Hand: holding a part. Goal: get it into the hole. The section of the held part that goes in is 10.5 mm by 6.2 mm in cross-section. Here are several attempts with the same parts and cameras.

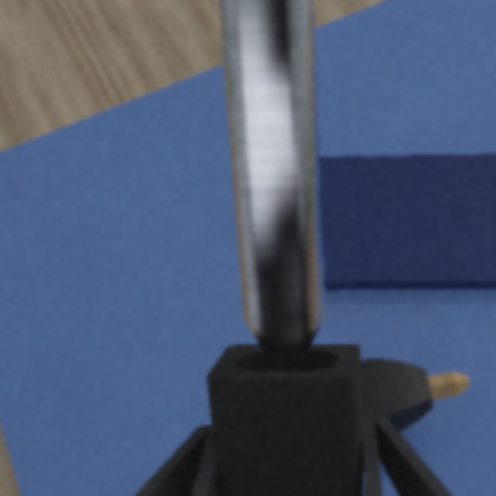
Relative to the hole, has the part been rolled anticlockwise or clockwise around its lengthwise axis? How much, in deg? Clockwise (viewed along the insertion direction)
0°

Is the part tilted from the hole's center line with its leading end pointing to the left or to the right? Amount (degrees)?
0°

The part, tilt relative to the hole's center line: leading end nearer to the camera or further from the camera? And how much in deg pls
0°

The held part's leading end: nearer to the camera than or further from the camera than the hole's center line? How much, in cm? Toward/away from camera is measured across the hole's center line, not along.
0.0 cm

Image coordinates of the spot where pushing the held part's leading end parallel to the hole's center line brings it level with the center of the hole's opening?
(286, 361)

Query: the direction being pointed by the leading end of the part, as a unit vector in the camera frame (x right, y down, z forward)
[0.01, 0.93, 0.36]

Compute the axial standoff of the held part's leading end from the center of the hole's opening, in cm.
0.2 cm

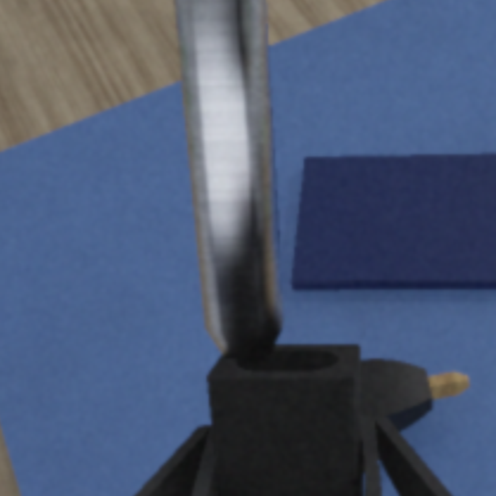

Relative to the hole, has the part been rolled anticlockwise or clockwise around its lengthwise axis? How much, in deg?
0°

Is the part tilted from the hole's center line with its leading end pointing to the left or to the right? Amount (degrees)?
0°

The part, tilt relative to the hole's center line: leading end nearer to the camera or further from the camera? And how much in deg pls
0°

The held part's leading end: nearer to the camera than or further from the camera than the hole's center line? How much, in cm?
Further, 0.3 cm

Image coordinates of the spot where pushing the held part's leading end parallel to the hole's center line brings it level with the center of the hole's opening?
(247, 355)

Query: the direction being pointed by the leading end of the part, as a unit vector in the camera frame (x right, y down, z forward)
[0.01, 0.93, 0.36]

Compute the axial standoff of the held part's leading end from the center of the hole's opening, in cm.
0.0 cm

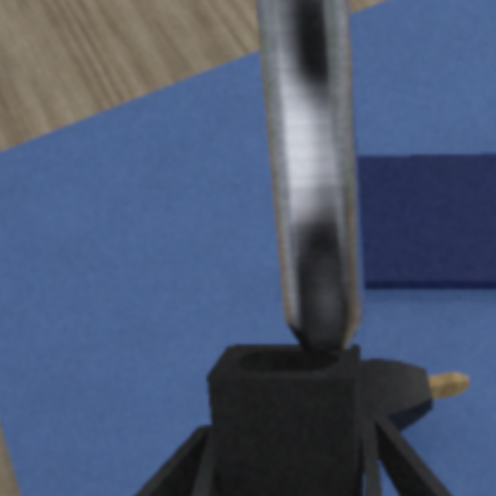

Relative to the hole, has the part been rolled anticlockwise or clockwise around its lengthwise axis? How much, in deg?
Anticlockwise, 2°

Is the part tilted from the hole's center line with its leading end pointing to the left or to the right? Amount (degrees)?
Right, 2°

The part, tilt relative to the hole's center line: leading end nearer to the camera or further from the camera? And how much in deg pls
Nearer, 1°

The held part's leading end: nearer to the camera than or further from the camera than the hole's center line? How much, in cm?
Nearer, 0.1 cm

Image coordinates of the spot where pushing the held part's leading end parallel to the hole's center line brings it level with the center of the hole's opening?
(327, 360)

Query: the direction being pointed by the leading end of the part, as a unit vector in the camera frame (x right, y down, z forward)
[0.05, 0.94, 0.33]

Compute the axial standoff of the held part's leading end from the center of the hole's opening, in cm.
0.2 cm

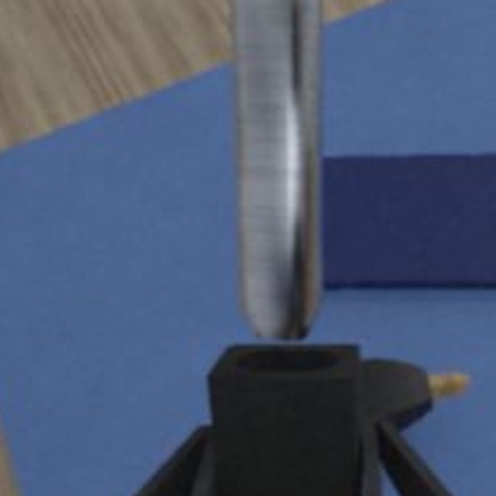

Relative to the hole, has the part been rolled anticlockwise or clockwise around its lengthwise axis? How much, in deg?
Clockwise, 15°

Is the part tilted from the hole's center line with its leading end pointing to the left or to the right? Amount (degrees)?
Left, 2°

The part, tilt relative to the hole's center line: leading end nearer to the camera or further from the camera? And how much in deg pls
Nearer, 3°

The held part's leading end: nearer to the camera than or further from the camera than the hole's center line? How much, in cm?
Nearer, 0.3 cm

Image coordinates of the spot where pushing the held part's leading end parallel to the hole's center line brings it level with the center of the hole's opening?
(283, 367)

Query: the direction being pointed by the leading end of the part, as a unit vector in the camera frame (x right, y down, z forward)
[-0.02, 0.95, 0.31]

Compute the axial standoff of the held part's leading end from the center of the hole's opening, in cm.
0.4 cm
